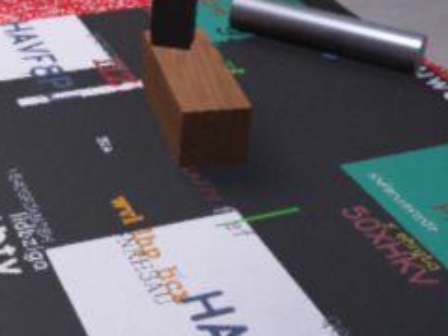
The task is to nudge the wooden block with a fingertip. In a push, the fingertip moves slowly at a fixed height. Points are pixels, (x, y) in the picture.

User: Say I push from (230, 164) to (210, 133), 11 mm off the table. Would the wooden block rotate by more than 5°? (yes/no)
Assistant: no
